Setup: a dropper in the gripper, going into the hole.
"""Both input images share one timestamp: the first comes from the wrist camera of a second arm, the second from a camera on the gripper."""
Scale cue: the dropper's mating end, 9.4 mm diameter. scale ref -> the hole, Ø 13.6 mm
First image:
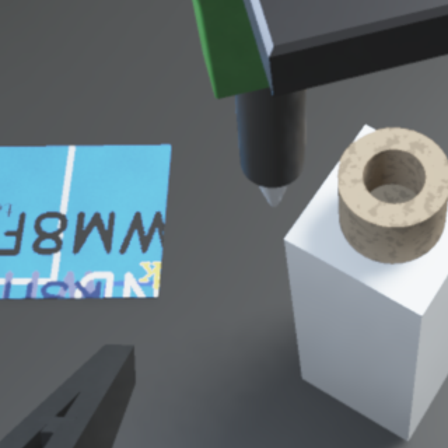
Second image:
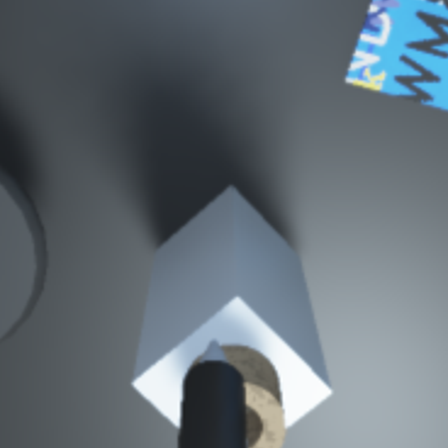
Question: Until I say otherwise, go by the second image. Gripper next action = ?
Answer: Swing the dropper's back end 3° towards the camera, pivoting on its tip. Shift the dropper 4.0 mm right and 26.9 mm away from the camera. Then slide it straight in.
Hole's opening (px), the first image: (394, 176)
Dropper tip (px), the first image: (274, 202)
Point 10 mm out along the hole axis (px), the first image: (395, 151)
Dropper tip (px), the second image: (214, 343)
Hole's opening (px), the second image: (233, 427)
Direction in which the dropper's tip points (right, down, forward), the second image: [0.00, -0.35, 0.94]
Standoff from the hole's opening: 9.9 mm
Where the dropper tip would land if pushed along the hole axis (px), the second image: (214, 322)
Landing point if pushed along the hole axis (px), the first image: (277, 225)
